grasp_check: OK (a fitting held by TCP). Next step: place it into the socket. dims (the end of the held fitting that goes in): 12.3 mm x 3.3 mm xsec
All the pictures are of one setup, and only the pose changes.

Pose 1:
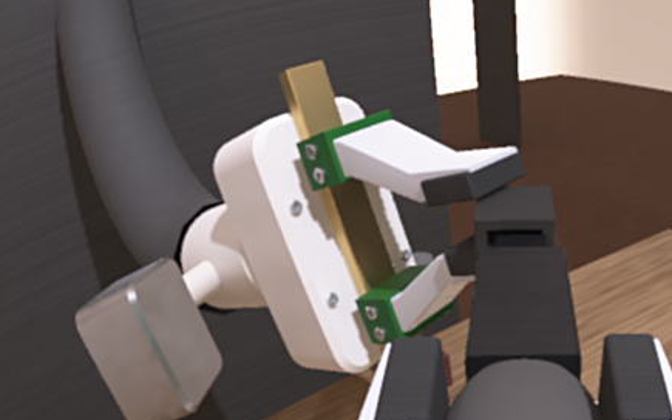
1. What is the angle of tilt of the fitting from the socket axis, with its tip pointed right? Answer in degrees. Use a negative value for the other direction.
0

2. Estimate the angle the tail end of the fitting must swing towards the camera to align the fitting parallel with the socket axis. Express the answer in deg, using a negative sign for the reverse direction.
-1

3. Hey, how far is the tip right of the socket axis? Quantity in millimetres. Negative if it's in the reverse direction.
2

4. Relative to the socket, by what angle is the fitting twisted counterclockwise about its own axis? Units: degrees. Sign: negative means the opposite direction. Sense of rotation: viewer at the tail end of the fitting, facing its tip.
1
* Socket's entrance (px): (514, 238)

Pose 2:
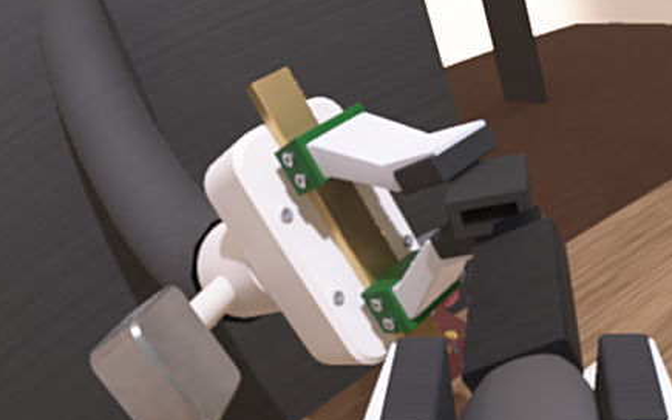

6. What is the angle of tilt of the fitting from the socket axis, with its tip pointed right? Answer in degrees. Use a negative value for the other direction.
0

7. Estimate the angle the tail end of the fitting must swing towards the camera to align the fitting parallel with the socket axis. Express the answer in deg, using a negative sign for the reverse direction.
0

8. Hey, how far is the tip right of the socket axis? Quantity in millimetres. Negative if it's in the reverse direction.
7

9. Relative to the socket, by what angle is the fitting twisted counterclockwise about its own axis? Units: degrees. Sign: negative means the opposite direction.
15
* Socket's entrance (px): (489, 215)

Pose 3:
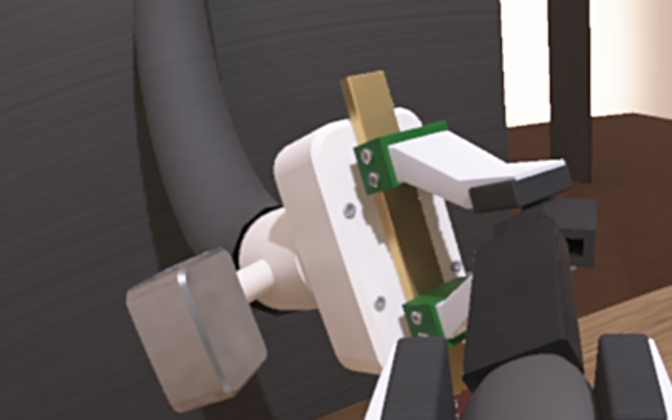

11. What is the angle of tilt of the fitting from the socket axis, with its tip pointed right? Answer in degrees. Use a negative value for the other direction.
-8

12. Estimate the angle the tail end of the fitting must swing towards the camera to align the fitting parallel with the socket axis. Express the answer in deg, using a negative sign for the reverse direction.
6

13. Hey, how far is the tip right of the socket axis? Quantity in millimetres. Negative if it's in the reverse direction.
-10

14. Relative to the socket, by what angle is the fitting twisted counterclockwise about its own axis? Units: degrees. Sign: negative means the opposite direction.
25
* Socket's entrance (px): (555, 246)

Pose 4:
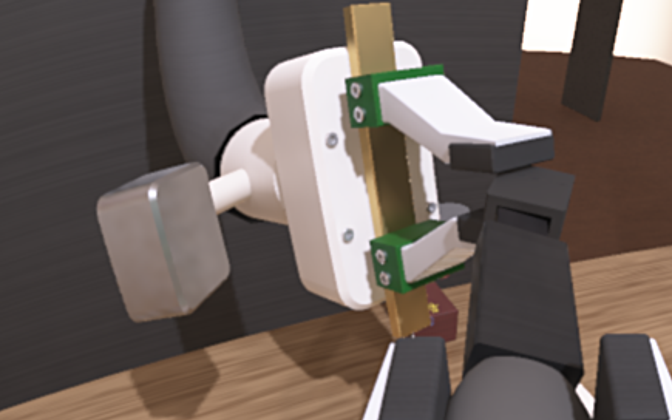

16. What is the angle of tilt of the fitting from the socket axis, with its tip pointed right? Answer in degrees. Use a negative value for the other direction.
-10

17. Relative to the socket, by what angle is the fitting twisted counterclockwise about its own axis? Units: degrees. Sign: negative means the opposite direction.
-10
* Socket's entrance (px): (522, 220)

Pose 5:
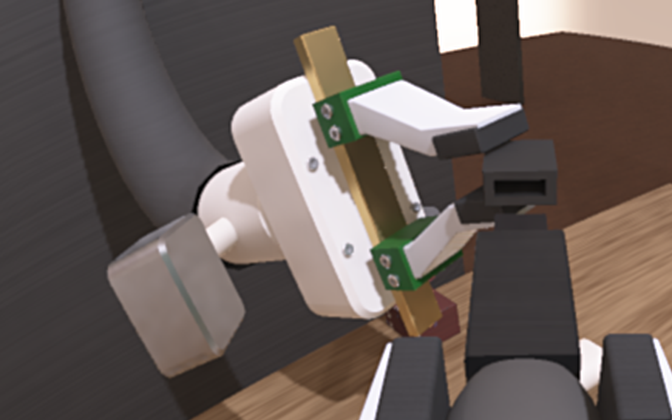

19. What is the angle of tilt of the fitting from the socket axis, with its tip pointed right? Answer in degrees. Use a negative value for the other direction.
0

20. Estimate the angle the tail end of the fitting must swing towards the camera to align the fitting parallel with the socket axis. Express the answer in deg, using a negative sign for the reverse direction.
0

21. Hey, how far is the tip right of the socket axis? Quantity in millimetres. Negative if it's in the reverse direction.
0

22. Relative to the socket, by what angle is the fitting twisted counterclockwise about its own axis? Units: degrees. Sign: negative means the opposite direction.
0
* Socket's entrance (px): (520, 188)

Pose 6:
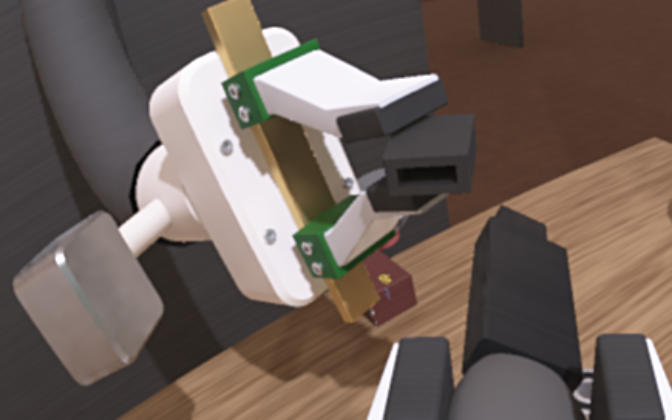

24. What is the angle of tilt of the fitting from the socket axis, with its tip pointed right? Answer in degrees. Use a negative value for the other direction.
0

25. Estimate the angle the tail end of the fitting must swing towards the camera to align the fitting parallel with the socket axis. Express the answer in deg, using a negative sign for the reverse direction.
-6

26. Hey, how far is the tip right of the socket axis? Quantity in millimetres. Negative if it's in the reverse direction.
23

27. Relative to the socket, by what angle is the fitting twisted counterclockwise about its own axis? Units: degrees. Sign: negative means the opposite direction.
-28
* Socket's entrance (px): (426, 175)

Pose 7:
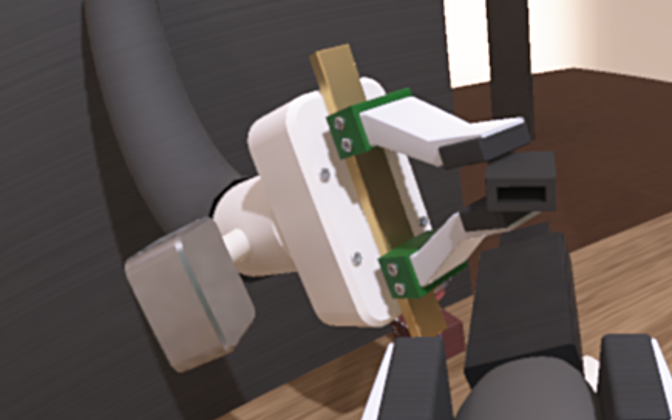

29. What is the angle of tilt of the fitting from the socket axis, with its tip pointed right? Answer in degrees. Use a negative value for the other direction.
0

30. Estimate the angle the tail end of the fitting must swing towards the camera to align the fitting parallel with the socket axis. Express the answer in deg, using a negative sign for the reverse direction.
0

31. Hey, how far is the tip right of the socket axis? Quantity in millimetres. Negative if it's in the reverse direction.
2

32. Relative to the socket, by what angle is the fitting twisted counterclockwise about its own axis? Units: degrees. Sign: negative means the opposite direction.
16
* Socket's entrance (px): (520, 194)

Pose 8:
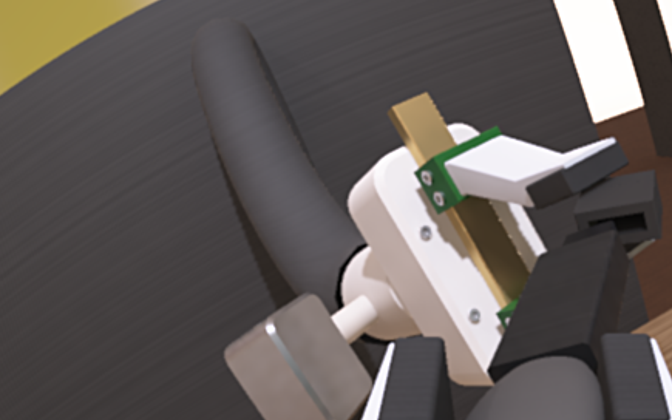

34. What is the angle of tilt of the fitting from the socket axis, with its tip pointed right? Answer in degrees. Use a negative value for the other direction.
1

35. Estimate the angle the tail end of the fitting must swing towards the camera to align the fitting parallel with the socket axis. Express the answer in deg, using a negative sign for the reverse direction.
2

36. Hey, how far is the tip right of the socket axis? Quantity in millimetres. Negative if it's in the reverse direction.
-6

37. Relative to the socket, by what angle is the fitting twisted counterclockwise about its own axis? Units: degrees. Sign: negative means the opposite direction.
9
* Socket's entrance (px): (617, 225)
